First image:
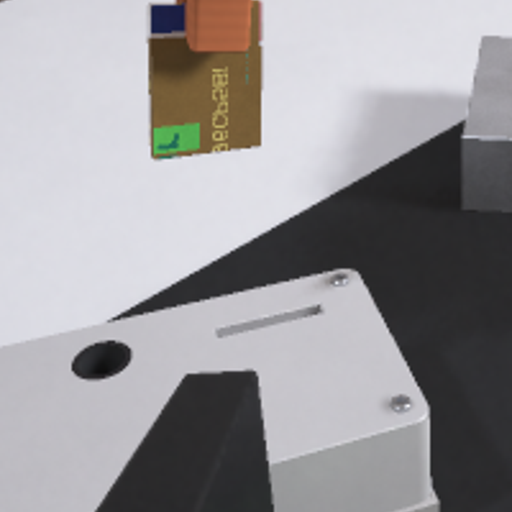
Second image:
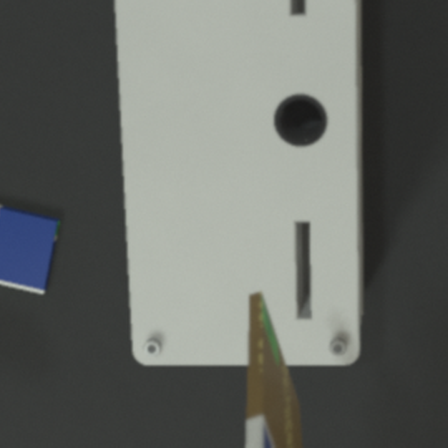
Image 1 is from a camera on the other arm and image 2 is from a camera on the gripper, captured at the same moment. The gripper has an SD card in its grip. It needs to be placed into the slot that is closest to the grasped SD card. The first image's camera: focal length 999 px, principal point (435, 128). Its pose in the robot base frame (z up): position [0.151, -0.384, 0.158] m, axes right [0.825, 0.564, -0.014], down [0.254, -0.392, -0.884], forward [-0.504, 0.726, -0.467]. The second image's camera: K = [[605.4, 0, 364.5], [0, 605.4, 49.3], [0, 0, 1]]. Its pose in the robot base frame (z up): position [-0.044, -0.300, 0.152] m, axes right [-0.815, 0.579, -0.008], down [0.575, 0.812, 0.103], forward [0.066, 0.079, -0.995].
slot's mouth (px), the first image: (269, 320)
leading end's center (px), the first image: (207, 152)
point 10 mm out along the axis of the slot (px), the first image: (265, 285)
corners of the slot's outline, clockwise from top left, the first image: (214, 328), (319, 303), (323, 311), (217, 337)
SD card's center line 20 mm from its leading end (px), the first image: (206, 60)
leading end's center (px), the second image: (274, 350)
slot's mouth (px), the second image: (303, 271)
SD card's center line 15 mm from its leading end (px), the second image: (277, 422)
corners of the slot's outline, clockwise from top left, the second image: (295, 222), (309, 222), (311, 319), (297, 319)
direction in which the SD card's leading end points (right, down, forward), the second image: [-0.17, -0.23, 0.96]
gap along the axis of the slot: 47.4 mm
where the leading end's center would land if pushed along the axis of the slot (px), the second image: (304, 236)
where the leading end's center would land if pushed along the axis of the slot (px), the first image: (231, 327)

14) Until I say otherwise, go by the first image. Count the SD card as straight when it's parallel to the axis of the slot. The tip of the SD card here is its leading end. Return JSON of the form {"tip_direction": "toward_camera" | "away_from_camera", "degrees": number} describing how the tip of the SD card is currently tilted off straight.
{"tip_direction": "toward_camera", "degrees": 11.1}

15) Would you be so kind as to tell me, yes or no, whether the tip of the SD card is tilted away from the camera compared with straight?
No

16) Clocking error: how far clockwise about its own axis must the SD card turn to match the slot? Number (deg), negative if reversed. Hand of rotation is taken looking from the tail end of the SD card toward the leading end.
13.6

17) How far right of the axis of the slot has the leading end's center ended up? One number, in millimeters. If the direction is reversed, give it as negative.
-9.0

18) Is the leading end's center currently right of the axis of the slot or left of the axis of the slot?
left

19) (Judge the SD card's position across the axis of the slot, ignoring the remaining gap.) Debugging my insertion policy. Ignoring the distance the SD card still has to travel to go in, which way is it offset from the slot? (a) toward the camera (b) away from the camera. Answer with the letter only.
a

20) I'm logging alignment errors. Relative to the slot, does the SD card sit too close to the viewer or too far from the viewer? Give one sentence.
It sits too close to the viewer.

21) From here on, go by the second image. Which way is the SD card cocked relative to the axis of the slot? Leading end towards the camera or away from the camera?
towards

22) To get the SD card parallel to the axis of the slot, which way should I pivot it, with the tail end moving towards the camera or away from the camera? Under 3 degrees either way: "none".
towards
